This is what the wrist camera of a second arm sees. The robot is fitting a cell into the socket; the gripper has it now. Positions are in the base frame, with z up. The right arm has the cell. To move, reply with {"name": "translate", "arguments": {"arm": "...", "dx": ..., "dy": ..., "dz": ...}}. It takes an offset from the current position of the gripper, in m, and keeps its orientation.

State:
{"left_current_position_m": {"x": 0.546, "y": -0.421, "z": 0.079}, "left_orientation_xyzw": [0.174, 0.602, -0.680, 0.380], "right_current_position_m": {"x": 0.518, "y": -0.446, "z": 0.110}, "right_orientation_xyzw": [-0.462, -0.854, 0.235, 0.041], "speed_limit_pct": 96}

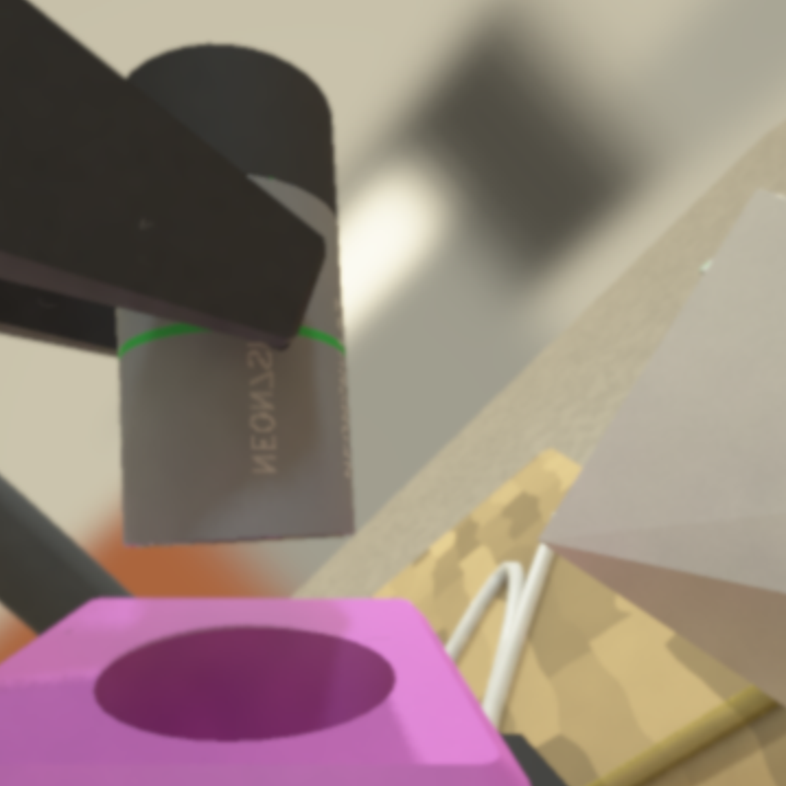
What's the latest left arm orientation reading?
[0.174, 0.602, -0.680, 0.380]

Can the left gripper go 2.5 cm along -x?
{"name": "translate", "arguments": {"arm": "left", "dx": -0.025, "dy": 0.000, "dz": 0.000}}
